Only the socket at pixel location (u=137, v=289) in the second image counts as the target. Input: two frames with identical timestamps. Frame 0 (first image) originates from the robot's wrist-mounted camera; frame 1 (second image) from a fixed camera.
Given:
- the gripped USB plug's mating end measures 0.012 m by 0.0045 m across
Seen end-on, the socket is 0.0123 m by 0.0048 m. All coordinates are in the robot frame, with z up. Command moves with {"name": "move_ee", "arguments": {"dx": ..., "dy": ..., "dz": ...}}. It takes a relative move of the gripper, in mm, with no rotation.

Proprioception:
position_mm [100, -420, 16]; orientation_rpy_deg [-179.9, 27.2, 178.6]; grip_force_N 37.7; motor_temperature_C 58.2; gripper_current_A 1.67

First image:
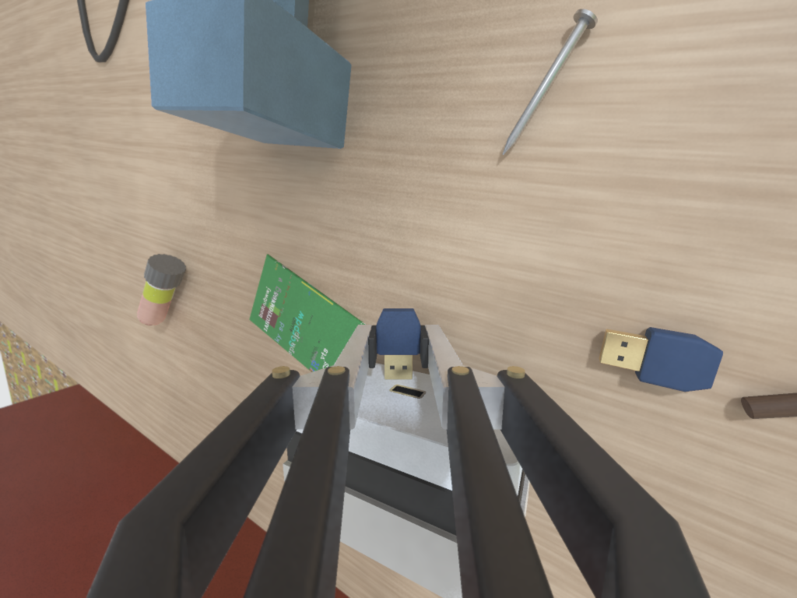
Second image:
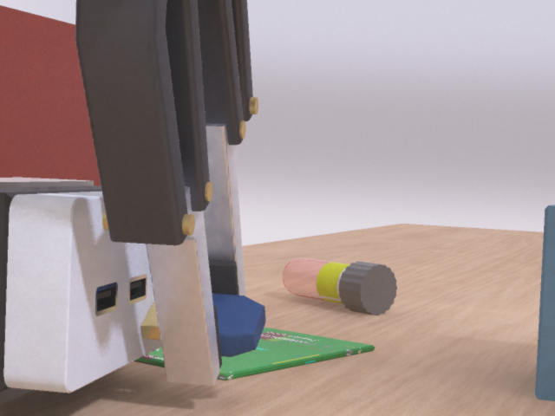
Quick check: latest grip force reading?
37.7 N

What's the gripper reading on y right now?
-420 mm
